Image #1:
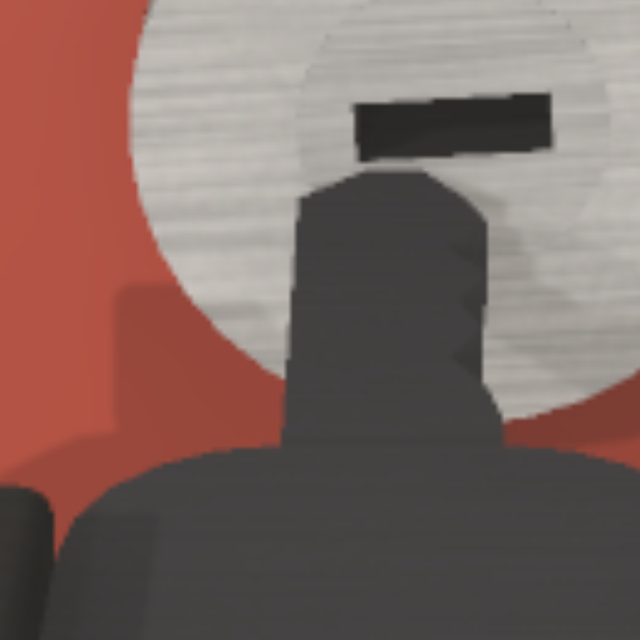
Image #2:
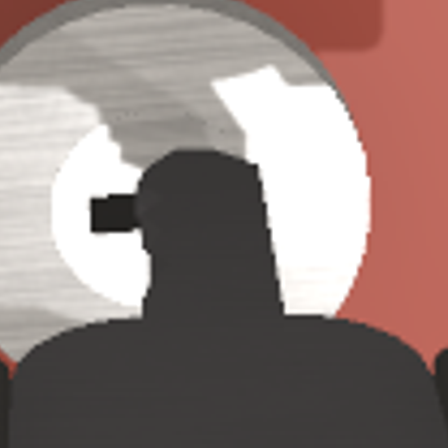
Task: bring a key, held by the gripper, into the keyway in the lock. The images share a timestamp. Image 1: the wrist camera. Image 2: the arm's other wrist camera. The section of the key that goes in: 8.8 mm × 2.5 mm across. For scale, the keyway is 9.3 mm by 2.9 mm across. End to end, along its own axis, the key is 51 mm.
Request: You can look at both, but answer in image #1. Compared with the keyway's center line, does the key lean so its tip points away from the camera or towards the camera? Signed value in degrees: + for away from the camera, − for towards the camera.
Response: 0
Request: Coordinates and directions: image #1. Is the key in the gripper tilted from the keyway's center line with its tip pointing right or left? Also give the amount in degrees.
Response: 1° left
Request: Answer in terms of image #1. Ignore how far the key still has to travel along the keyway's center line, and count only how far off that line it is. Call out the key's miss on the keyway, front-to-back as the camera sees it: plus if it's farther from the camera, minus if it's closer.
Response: +3 mm
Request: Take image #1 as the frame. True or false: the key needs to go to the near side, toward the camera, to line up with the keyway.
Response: True
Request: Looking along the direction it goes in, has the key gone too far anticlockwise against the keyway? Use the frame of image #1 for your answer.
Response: No
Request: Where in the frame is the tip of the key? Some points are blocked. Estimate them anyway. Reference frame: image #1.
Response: [393, 194]
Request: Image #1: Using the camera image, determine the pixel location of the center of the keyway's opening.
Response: [453, 127]
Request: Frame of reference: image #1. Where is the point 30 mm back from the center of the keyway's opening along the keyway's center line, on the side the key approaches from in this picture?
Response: [461, 456]
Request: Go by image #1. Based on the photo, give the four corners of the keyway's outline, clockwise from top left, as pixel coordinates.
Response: [352, 104], [550, 91], [553, 150], [357, 162]
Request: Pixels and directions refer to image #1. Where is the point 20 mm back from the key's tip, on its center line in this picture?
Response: [393, 406]
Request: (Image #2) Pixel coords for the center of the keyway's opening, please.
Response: [155, 209]
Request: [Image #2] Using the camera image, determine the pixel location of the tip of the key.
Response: [194, 165]
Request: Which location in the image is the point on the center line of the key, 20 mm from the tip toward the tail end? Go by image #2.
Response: [208, 295]
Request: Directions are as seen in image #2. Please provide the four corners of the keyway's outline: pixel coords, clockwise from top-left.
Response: [88, 196], [218, 184], [221, 223], [91, 235]
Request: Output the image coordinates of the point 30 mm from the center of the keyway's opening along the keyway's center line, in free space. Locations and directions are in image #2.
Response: [176, 423]
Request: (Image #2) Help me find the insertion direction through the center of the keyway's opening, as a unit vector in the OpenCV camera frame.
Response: [-0.02, -0.17, 0.98]
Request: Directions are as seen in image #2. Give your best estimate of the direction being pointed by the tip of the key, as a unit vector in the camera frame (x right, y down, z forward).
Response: [-0.01, -0.18, 0.98]
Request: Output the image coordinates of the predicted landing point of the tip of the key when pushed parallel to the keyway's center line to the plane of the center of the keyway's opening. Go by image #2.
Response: [193, 164]
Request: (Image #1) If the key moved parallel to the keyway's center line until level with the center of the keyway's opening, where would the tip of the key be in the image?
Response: [393, 193]
